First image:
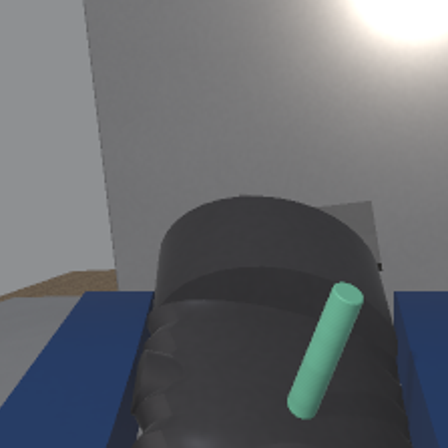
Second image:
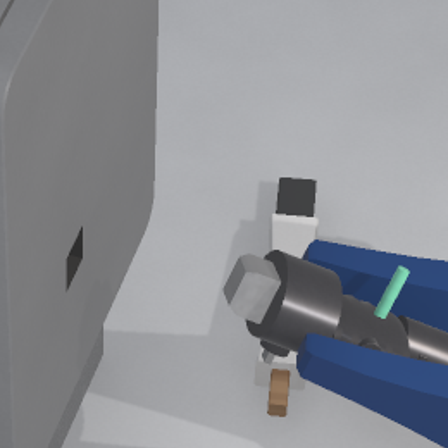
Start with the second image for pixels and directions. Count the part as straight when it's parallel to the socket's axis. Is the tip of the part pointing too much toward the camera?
Yes
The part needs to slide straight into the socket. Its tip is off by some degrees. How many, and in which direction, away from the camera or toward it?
28 degrees, toward the camera.
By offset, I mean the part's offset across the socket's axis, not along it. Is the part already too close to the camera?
Yes
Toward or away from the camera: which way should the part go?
Away from the camera
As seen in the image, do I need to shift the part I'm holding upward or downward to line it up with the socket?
downward
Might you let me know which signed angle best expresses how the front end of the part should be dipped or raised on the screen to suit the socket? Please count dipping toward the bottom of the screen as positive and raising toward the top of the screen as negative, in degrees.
+6°
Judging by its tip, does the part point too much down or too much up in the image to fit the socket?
up
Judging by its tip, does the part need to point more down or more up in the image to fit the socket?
down
